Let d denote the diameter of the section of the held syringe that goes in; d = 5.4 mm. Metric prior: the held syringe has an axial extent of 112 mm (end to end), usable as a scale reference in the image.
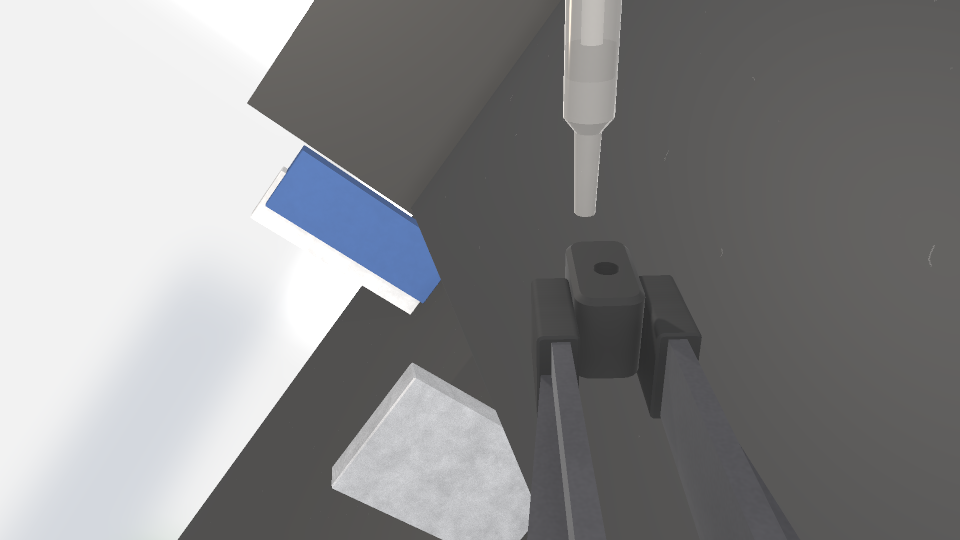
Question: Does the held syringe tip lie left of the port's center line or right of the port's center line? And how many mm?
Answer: left, 5 mm
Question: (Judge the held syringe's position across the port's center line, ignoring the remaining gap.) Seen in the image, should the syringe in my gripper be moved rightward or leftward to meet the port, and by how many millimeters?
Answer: Rightward, 5 mm
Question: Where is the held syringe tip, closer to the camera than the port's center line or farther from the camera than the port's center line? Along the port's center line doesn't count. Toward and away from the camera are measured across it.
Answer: farther
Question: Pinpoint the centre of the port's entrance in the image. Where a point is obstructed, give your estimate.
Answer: (606, 268)
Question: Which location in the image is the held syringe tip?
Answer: (584, 212)
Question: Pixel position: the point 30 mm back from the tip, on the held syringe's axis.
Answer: (590, 68)
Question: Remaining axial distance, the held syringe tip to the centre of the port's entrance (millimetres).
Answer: 13 mm
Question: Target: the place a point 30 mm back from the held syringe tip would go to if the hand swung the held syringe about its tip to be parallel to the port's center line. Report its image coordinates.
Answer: (590, 68)
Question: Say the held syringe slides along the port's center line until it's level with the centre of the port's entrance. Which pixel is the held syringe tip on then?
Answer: (582, 264)
